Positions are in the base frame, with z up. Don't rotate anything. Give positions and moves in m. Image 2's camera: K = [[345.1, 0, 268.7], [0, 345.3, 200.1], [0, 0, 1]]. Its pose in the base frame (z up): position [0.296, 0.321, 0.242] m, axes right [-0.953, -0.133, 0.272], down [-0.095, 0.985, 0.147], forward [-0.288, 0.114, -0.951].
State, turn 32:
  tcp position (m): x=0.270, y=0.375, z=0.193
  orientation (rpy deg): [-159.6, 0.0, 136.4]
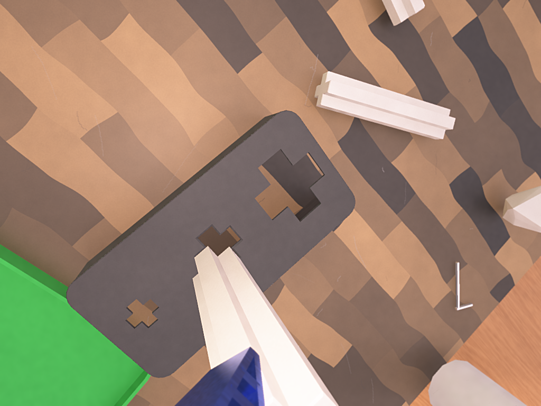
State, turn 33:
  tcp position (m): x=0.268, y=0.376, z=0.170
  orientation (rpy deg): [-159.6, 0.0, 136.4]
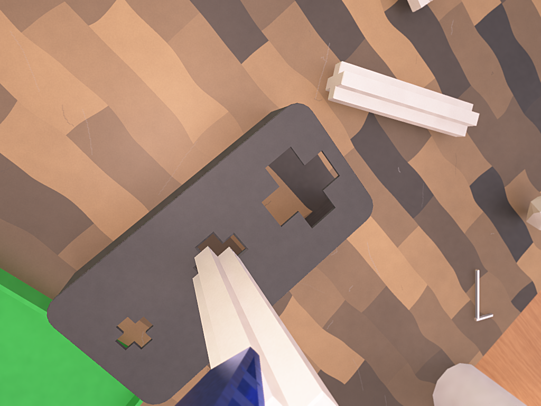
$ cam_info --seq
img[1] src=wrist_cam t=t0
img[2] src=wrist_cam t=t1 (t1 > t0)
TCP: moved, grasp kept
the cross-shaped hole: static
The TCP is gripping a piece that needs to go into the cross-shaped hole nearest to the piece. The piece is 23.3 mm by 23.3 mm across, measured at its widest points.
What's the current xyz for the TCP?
x=0.268, y=0.376, z=0.170

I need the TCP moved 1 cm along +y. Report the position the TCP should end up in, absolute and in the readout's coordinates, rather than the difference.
x=0.268, y=0.386, z=0.170

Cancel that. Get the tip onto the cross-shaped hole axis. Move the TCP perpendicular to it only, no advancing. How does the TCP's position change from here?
x=-0.003, y=-0.003, z=0.000

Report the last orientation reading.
[-159.6, 0.0, 136.4]
